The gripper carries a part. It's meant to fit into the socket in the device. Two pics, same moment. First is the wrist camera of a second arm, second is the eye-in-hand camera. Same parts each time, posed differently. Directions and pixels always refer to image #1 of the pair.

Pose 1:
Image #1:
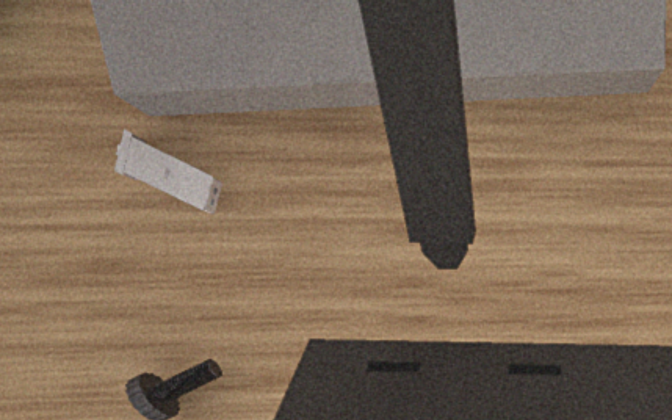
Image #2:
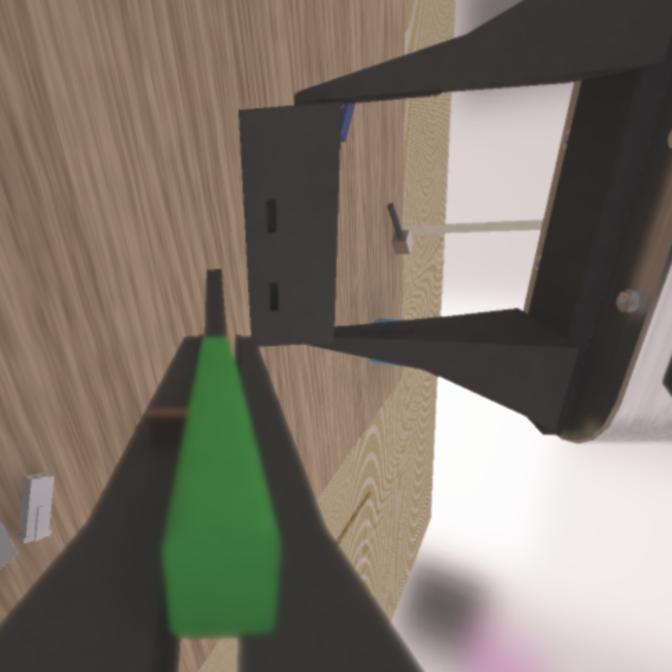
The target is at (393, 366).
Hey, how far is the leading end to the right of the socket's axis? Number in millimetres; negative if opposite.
10.1
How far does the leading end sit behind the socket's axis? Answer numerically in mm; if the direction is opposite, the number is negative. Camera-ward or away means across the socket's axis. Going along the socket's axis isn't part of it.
12.9
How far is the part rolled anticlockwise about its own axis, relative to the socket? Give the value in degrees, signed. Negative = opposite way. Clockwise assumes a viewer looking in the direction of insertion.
-4
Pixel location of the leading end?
(447, 268)
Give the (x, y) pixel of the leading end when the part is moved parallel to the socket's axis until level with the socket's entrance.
(451, 308)

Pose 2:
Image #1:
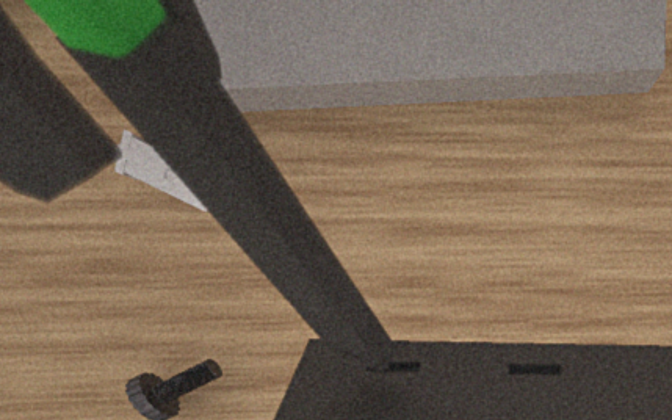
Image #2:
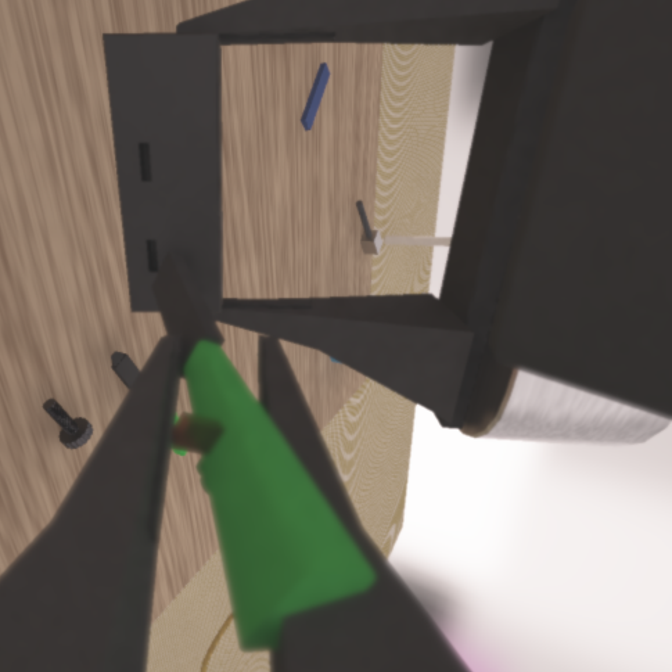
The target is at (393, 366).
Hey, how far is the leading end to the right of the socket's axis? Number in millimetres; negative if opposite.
-2.1
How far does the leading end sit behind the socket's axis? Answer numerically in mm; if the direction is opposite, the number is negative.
-2.3
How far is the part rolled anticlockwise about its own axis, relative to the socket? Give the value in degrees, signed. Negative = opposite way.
-29
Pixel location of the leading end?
(379, 369)
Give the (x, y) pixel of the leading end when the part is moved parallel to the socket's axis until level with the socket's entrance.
(381, 379)
